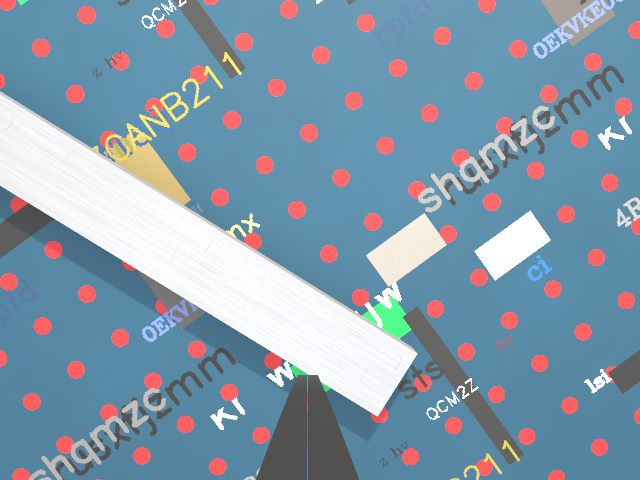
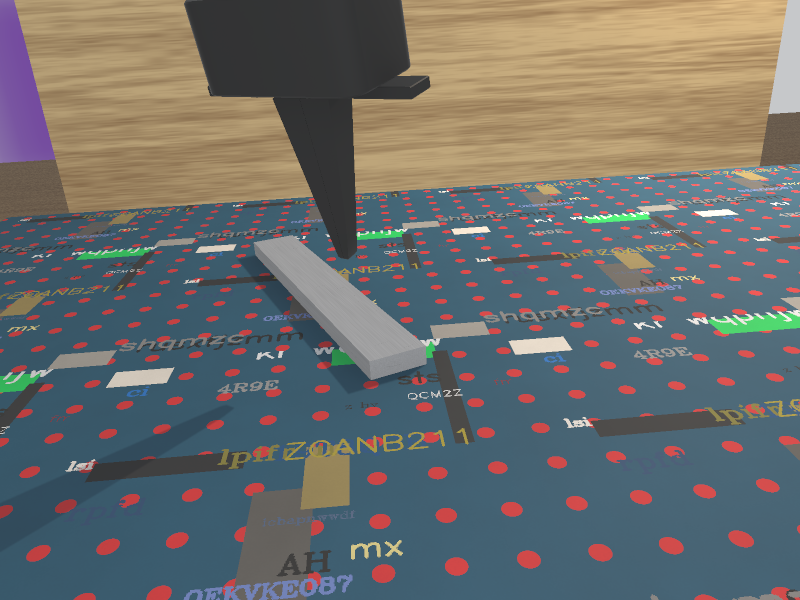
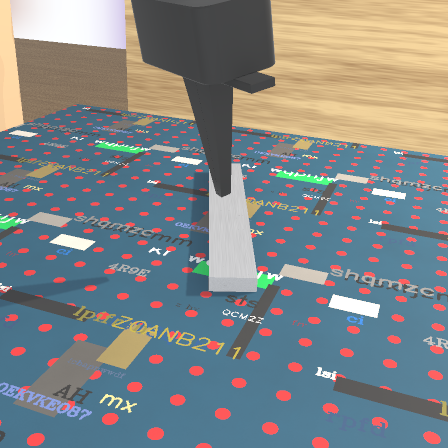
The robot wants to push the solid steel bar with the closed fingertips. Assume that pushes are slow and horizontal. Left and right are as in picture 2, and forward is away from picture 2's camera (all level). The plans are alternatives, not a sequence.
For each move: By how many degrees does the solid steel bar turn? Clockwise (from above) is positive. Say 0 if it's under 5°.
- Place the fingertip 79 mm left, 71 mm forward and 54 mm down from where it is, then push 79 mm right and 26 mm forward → 23
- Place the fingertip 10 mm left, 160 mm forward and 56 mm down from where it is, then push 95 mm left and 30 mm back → -27
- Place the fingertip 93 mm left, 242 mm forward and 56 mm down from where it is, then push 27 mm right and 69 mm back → 0
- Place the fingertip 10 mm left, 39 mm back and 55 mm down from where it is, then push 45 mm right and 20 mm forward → -13
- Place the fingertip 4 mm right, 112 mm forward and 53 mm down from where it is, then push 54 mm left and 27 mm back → -18
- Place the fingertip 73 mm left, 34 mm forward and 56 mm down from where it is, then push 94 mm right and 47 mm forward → -30
